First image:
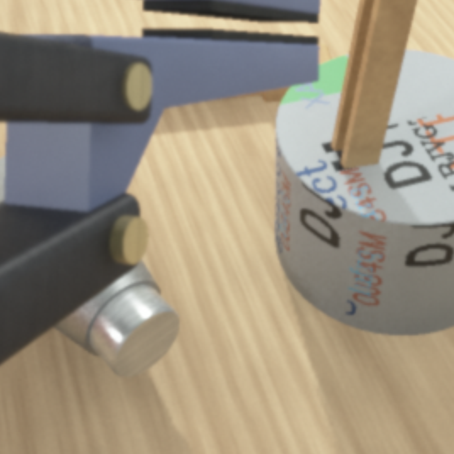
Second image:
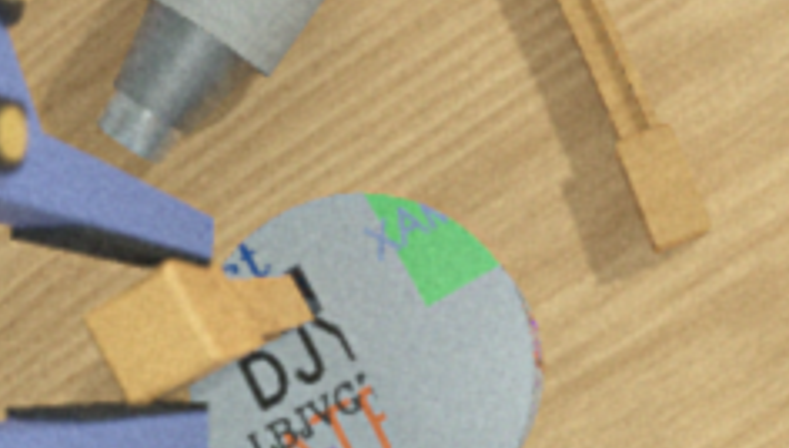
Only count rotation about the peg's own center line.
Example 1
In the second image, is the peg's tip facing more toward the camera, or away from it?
Away
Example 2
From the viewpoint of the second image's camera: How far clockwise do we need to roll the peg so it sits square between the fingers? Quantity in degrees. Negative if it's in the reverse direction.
29.7
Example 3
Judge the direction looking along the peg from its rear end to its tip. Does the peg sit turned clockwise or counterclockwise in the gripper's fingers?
Counterclockwise
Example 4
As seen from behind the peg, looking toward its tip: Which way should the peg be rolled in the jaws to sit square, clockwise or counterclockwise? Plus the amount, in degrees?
29.7° clockwise
